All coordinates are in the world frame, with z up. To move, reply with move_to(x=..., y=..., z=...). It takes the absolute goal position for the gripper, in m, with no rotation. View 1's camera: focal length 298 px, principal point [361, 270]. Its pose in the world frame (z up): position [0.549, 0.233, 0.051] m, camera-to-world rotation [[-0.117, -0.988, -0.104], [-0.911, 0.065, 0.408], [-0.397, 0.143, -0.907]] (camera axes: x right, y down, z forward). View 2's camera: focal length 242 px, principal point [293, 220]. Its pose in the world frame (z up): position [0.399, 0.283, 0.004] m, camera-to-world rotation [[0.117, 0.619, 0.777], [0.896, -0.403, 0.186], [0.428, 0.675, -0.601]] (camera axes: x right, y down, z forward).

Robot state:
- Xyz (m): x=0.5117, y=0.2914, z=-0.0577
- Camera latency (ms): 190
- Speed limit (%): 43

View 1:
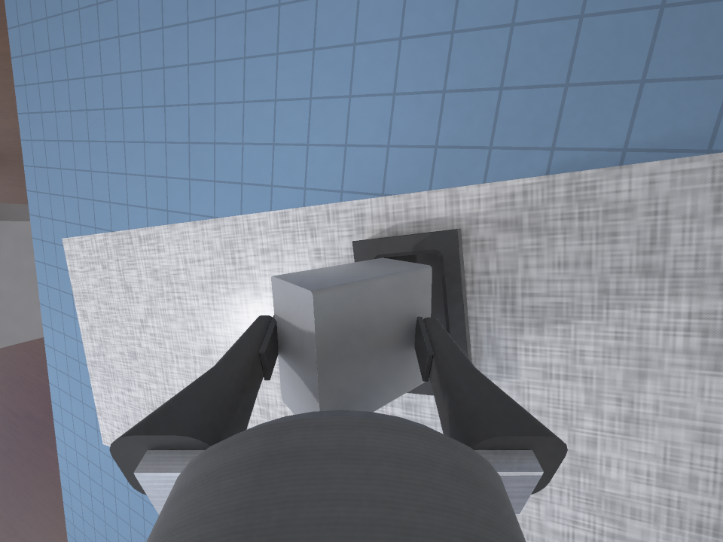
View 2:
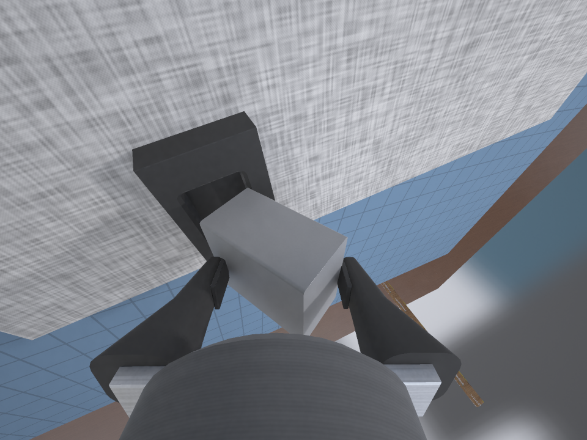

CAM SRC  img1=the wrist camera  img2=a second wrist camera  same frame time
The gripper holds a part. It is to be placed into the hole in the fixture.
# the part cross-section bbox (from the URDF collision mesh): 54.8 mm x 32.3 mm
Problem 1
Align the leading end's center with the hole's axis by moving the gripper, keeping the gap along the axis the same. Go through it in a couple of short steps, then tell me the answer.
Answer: Now at x=0.5117, y=0.2914, z=-0.0577
Move by x=-0.0001, y=0.0006, z=0.0000
x: 0.5117 - 0.0001 = 0.5116
y: 0.2914 + 0.0006 = 0.2920
z: -0.0577 + 0.0000 = -0.0577
=> move_to(x=0.5116, y=0.2920, z=-0.0577)
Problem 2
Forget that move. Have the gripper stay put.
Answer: move_to(x=0.5117, y=0.2914, z=-0.0577)
